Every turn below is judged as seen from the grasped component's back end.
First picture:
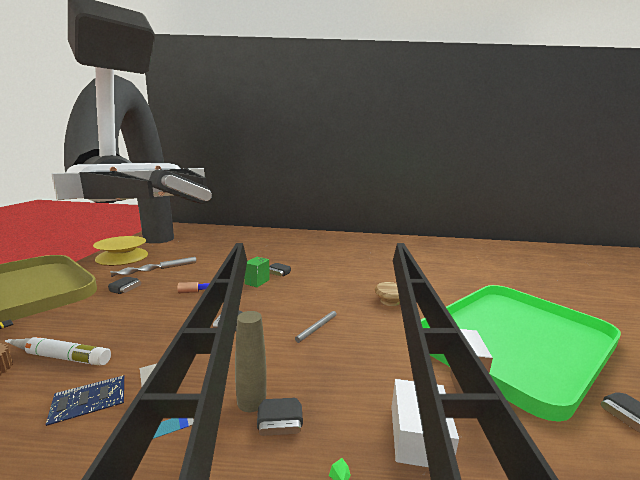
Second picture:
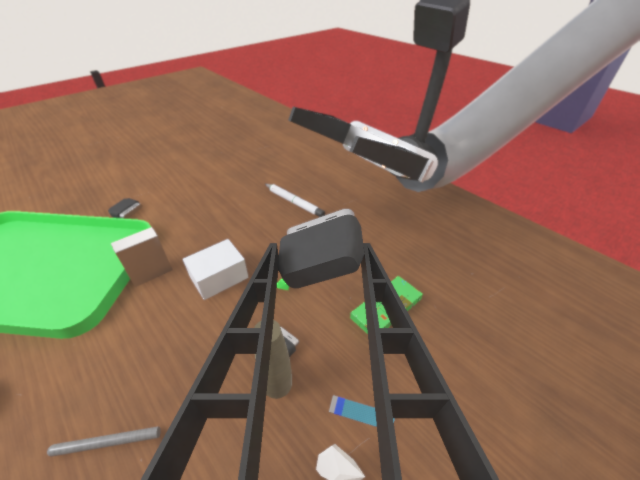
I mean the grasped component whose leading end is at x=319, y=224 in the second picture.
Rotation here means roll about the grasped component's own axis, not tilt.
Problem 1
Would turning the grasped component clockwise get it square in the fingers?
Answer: yes
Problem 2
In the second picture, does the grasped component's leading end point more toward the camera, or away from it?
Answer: away
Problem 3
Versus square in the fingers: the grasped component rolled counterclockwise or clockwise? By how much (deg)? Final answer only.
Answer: counterclockwise, 25 degrees
